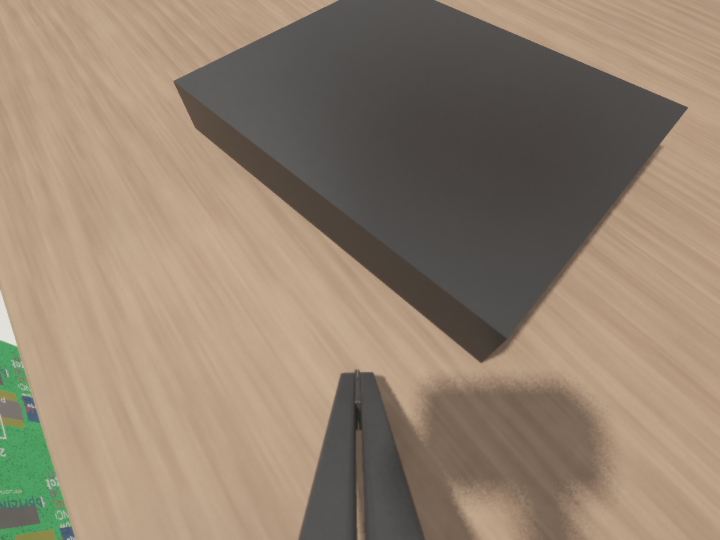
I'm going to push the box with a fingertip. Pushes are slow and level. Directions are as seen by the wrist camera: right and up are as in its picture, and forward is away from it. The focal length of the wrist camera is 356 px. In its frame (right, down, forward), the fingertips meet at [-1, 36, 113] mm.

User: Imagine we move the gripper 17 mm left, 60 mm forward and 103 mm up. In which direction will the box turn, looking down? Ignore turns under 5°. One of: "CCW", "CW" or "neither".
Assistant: CW
